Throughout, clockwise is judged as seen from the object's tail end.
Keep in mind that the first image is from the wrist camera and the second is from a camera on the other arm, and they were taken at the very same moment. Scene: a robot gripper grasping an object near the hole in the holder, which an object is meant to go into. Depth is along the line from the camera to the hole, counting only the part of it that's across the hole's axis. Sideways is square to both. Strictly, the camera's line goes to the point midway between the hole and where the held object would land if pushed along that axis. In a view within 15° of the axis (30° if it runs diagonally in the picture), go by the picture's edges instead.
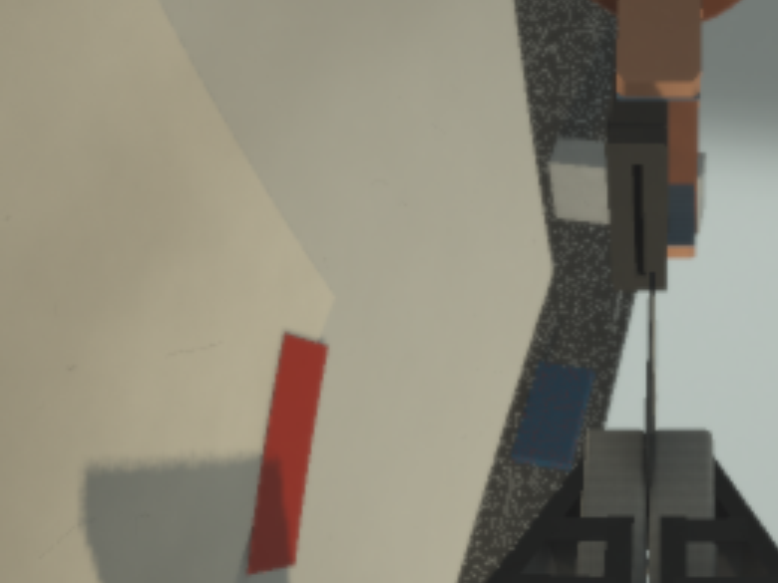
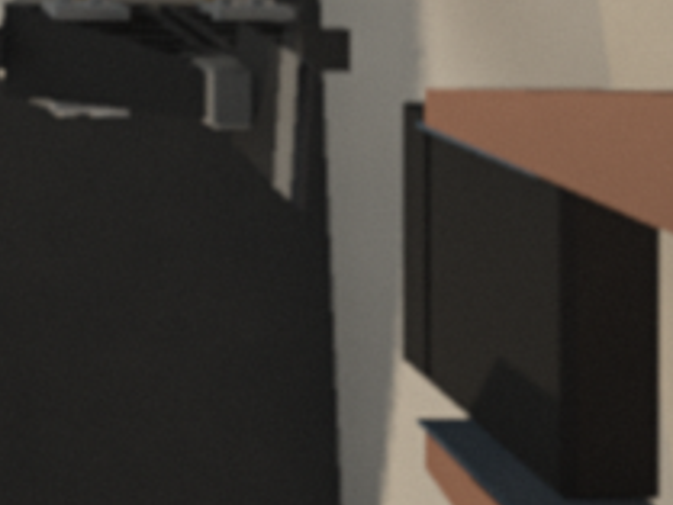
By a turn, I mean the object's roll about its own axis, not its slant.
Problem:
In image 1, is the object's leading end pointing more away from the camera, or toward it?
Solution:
away
